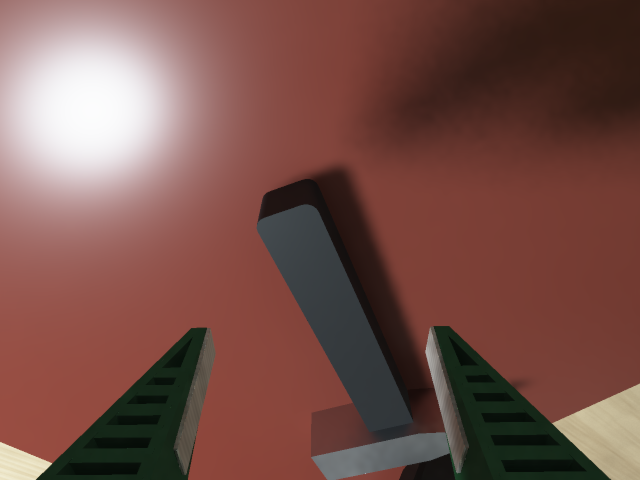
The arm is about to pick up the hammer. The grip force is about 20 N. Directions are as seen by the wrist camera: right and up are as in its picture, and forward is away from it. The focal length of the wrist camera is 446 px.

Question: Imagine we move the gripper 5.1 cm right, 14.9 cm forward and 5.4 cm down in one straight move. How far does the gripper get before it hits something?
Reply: About 11.0 cm
